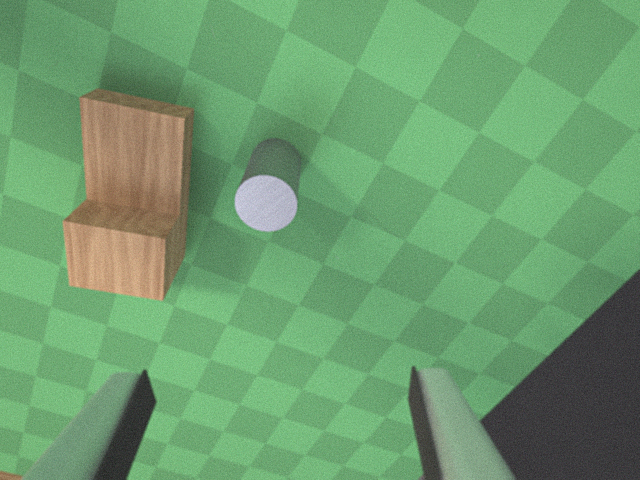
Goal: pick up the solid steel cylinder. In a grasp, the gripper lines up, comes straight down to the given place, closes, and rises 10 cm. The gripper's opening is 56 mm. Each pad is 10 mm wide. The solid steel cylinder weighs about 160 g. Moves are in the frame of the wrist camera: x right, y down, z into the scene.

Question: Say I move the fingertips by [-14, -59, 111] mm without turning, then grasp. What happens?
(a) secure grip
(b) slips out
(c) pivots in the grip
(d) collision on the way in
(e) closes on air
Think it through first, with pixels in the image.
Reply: Open fingertips: [213, 183] and [331, 181]
Their height above the table: 7 mm
Way in: clear.
The fingers overlap it by 38 mm from their tips.
Width at the pads: 23 mm
Once gripped, the pads press on it about 10° from head-on.
Weight: about 160 g
Center of mass: [271, 181], 8 mm horizontally from the middle of where it's gripped
The pads can hold that.
Answer: a

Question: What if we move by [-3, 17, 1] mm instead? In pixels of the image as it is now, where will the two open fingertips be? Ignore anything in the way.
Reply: [142, 461] and [396, 458]

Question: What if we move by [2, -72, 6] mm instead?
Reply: [169, 67] and [410, 63]

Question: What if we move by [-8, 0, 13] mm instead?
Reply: [139, 367] and [364, 364]

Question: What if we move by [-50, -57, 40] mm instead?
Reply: [42, 160] and [221, 156]

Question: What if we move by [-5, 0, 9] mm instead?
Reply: [147, 372] and [382, 369]
